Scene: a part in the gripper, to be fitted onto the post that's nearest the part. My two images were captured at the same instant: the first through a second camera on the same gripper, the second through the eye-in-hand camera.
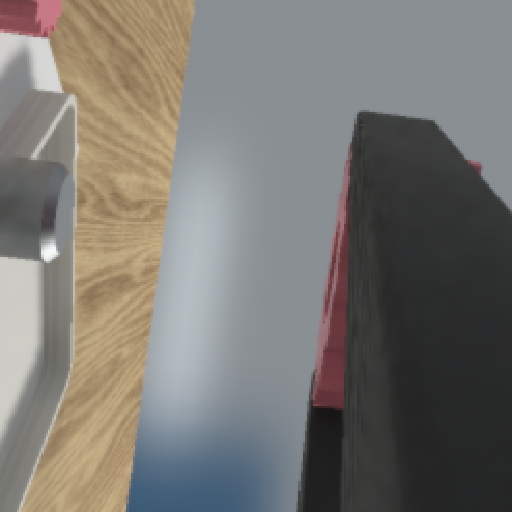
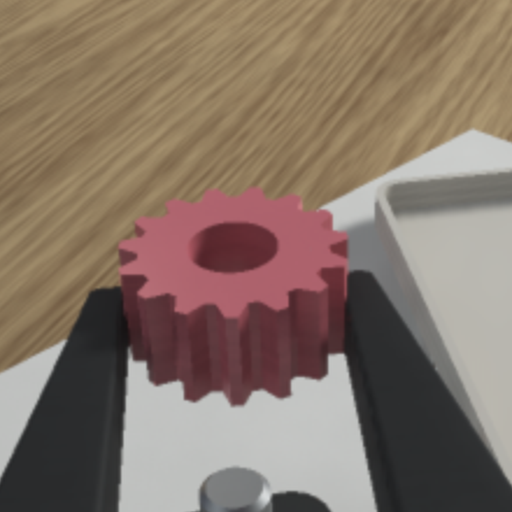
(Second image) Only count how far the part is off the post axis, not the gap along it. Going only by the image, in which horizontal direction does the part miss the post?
Rightward
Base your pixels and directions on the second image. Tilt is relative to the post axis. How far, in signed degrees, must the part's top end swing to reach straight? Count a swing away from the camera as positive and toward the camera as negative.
+2°
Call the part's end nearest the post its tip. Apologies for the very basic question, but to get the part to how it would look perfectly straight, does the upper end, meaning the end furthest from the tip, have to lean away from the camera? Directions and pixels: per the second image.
Yes
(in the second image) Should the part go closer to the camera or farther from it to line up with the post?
Farther
